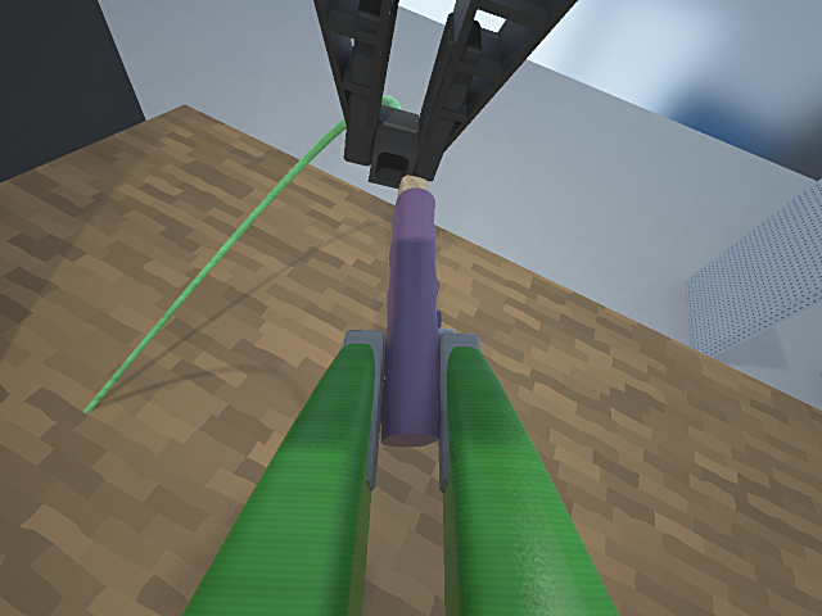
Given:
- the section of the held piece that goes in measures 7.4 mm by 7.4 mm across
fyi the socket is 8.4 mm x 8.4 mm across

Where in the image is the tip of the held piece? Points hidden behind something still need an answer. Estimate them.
(413, 185)
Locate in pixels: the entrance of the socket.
(391, 168)
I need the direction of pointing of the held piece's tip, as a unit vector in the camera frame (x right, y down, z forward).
[0.01, -0.87, 0.50]
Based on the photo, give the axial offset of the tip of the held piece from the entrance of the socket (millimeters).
3 mm
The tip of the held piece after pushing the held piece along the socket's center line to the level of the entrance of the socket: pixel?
(413, 178)
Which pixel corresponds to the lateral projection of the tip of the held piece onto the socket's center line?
(391, 175)
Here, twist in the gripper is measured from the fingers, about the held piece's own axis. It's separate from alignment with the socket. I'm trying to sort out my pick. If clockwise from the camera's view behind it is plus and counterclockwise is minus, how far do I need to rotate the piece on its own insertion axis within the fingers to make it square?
-14°
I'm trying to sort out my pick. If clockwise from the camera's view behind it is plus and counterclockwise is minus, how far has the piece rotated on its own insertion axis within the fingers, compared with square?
14°
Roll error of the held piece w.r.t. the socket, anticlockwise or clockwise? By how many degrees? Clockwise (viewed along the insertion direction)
clockwise, 1°
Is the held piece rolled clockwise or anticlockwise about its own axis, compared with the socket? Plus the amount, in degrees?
clockwise, 1°
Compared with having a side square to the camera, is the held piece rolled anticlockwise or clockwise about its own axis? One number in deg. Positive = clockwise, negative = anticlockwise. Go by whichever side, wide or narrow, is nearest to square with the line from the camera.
14
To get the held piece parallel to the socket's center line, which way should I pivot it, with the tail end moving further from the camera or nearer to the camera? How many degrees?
nearer, 7°
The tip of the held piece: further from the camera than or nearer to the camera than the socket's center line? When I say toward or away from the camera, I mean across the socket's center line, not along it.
further
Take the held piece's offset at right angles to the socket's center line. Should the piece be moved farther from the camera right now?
No
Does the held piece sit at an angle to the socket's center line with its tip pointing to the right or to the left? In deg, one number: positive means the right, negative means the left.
-1
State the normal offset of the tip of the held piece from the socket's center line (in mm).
6 mm
